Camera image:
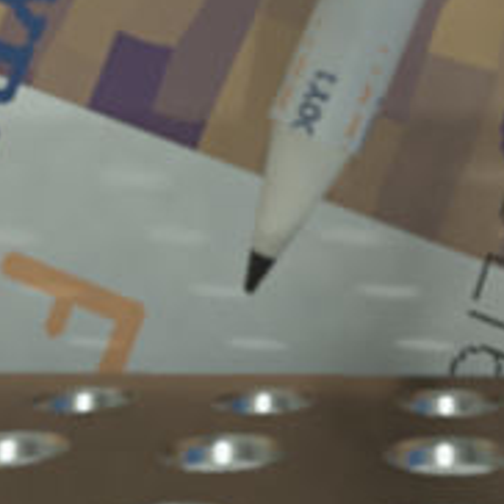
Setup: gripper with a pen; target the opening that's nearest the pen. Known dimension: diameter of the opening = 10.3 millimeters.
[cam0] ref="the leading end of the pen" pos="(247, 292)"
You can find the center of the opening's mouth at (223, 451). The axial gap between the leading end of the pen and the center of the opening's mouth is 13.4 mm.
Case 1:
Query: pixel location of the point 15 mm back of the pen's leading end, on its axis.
(312, 139)
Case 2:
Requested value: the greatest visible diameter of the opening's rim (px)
116
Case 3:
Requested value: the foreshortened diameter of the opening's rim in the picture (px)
31
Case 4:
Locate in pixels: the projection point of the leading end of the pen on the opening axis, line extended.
(228, 292)
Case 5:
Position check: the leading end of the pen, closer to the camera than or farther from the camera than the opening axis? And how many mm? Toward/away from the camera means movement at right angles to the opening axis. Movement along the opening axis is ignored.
0.3 mm closer
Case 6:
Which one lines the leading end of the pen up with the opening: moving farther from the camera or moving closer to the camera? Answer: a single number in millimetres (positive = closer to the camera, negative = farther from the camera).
-0.3
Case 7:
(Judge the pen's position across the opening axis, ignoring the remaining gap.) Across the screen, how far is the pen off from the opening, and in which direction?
1.8 mm to the right
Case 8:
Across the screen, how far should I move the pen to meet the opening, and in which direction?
1.8 mm to the left
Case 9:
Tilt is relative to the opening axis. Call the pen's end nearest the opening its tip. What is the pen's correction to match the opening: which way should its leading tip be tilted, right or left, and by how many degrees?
Right, 23 degrees
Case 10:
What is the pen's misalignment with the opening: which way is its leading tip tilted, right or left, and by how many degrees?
Left, 23 degrees
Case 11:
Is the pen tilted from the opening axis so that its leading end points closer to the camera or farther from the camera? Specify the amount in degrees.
5° farther
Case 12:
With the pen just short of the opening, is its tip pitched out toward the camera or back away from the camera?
Back away from the camera
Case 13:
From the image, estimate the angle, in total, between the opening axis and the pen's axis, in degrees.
23
